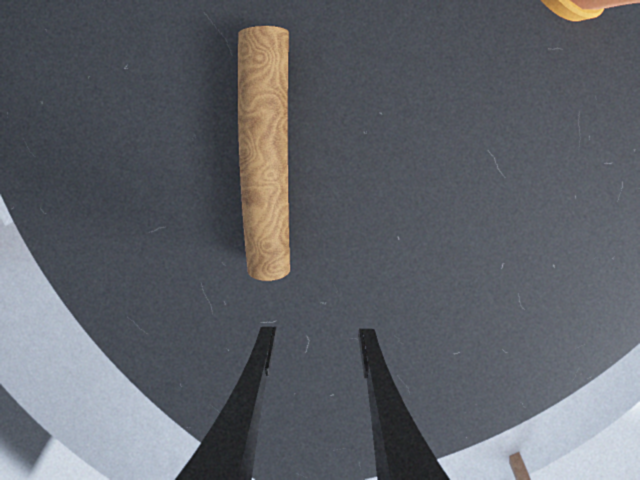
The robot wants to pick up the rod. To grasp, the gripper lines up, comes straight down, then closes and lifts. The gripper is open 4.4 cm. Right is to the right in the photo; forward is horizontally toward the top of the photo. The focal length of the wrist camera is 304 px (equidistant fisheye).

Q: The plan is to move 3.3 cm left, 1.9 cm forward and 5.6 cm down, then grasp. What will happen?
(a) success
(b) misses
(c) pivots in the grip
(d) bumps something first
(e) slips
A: a

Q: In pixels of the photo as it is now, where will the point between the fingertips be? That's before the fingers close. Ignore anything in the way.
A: (269, 254)

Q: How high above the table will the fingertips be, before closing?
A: 1.4 cm

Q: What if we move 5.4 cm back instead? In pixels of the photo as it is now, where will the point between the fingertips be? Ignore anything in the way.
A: (318, 393)

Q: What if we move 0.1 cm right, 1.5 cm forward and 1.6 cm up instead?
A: (319, 330)
